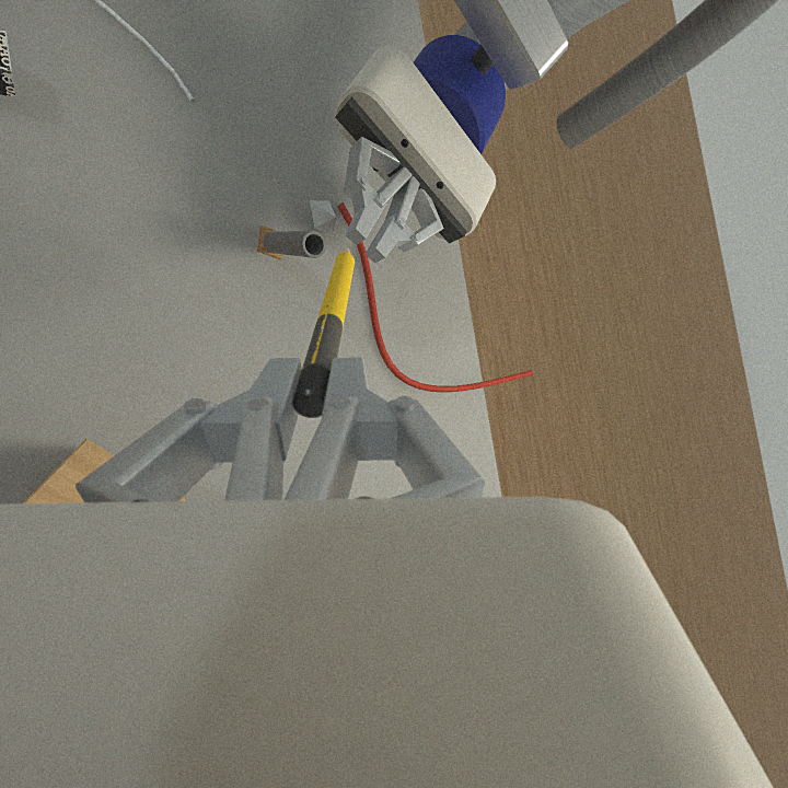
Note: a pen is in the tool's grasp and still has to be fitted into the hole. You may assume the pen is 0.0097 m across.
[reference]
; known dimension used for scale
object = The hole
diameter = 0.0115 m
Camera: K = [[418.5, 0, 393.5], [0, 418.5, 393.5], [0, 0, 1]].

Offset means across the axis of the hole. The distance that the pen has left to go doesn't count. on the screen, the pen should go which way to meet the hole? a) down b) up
b
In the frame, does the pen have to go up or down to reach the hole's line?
It has to go up in the frame.
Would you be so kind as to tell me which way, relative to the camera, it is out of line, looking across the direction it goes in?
Away from the camera
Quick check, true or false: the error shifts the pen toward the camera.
False
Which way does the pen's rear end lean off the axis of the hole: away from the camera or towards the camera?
towards
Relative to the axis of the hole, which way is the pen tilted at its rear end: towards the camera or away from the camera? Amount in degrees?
towards, 30°
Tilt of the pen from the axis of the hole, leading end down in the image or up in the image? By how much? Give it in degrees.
up, 16°
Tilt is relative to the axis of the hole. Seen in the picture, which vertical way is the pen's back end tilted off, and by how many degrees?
Down, 16°
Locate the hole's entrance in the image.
x=314, y=244
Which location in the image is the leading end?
x=348, y=249
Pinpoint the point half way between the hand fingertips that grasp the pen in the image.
x=318, y=375
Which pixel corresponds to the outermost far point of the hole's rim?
x=323, y=245
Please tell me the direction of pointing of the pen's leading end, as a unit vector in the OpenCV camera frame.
[-0.02, -0.57, 0.82]
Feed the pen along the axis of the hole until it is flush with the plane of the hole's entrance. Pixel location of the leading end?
x=328, y=248
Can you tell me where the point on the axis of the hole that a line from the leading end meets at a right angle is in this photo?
x=333, y=245
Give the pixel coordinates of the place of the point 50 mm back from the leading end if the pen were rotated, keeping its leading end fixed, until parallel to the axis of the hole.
x=396, y=252
